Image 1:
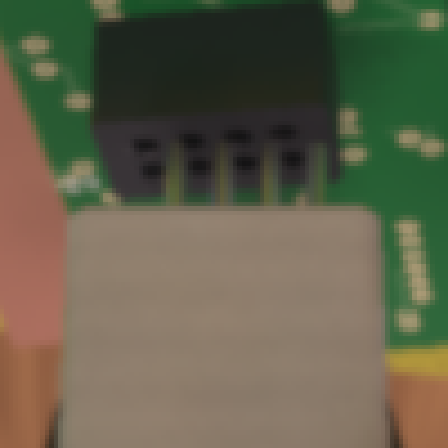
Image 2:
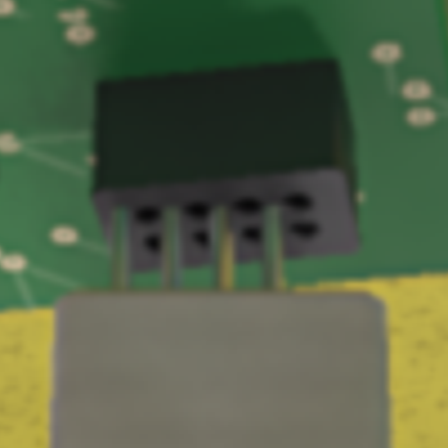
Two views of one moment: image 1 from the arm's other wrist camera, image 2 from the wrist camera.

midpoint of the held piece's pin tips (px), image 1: [246, 160]
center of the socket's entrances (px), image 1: [218, 153]
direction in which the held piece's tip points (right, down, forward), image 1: [0.01, -0.80, 0.60]
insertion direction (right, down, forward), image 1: [0.00, -0.83, 0.56]
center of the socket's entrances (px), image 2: [227, 223]
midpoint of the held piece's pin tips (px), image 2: [196, 224]
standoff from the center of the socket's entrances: 0.3 mm
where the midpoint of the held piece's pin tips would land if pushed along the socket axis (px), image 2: [196, 220]
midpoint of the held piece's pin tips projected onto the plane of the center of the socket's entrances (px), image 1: [246, 156]
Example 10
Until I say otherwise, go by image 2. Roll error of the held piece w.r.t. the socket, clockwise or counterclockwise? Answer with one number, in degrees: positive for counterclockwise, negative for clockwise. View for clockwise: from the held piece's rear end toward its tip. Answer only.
-9
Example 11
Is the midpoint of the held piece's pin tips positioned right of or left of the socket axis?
left
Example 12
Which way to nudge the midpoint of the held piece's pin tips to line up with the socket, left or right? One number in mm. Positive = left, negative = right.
-1.6
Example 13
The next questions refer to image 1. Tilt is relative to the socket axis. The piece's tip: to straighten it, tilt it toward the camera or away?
Toward, by 3°.
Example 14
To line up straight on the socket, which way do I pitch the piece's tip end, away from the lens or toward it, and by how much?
Toward the lens, 3°
